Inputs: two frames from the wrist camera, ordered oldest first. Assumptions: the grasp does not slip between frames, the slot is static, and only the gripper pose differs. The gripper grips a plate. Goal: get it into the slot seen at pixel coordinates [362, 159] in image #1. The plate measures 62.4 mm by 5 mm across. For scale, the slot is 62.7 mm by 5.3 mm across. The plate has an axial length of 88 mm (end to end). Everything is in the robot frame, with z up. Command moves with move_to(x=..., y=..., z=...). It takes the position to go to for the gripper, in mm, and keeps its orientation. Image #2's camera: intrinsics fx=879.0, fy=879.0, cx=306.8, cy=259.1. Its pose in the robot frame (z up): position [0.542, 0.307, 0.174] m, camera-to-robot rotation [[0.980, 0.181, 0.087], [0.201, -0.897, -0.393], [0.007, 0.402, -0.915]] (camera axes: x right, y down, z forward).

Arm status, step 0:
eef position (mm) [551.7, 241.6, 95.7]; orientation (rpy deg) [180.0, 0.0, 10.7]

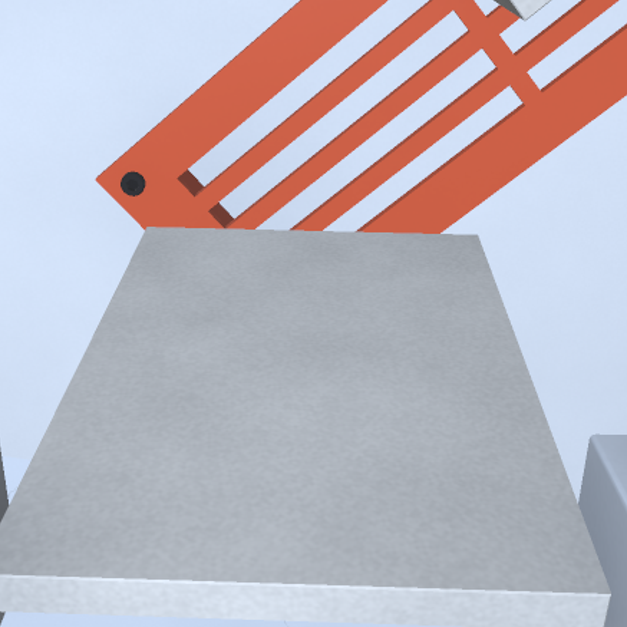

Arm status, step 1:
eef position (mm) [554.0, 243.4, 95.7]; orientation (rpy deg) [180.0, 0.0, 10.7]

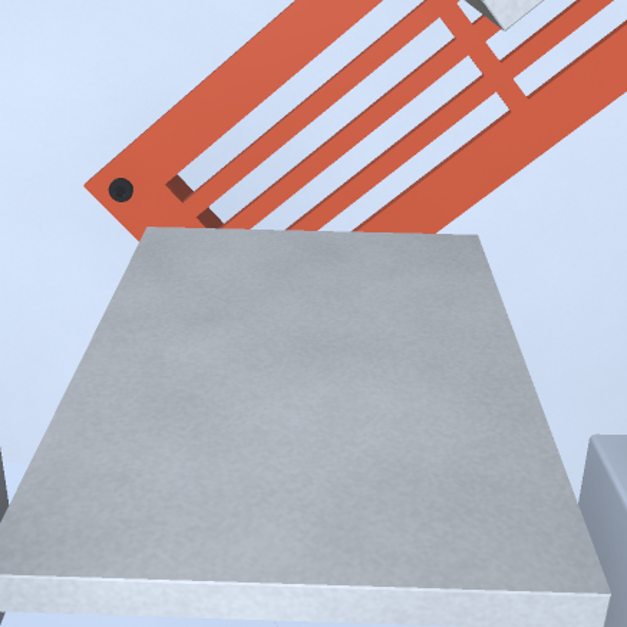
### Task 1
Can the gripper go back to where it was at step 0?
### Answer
move_to(x=551.7, y=241.6, z=95.7)

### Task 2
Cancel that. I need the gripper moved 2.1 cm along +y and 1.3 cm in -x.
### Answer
move_to(x=541.0, y=264.4, z=95.7)
